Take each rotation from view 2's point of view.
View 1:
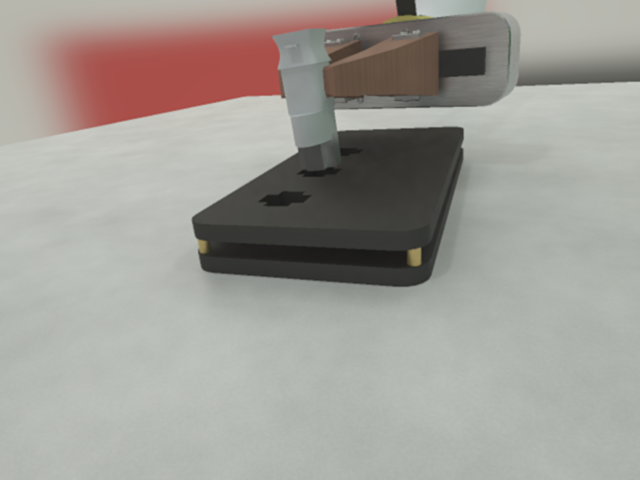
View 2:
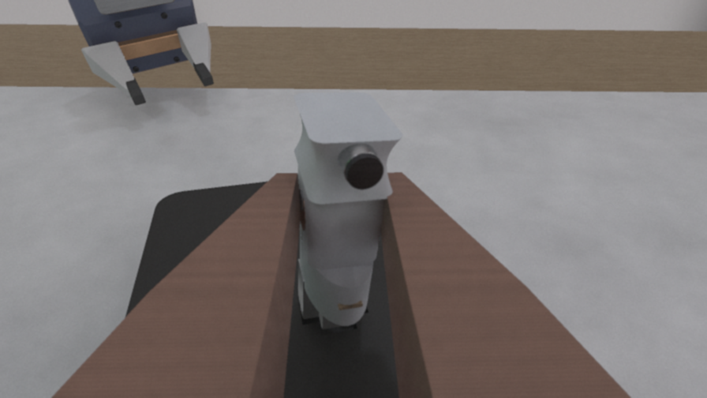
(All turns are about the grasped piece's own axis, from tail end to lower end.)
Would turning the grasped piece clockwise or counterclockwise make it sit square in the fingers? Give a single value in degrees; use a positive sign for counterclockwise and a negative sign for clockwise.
-13

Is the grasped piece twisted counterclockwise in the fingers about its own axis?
yes
